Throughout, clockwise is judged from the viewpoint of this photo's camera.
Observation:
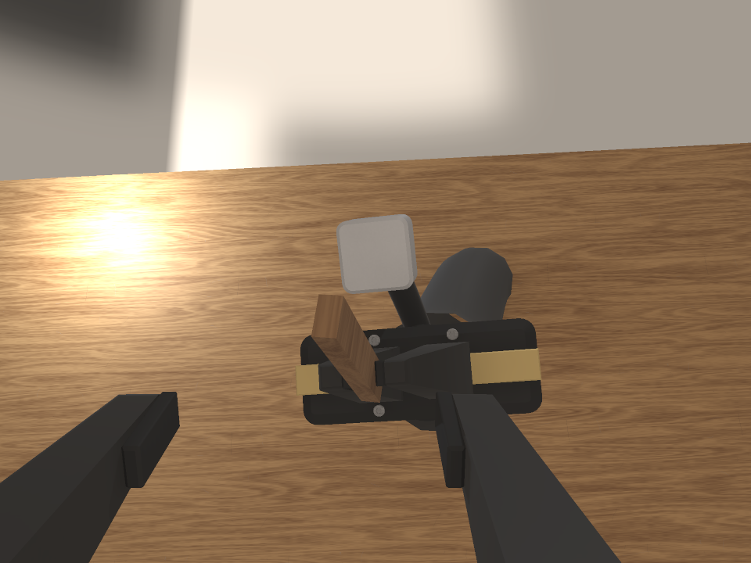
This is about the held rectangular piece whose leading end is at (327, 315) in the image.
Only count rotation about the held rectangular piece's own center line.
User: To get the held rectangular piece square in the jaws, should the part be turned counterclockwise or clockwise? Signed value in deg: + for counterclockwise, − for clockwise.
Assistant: 9
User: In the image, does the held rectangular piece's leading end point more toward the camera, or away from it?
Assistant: Toward
